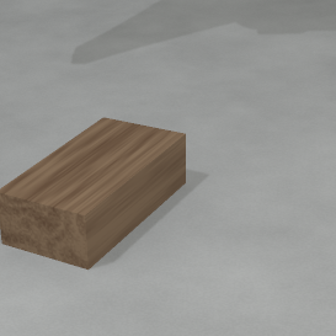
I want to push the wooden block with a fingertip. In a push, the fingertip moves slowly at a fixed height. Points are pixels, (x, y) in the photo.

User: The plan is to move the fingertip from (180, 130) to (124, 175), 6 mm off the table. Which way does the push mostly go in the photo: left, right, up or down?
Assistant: left

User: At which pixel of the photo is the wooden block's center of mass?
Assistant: (96, 187)

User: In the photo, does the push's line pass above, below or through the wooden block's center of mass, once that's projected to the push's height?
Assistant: Through it

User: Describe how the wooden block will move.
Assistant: It slides along with almost no turn.
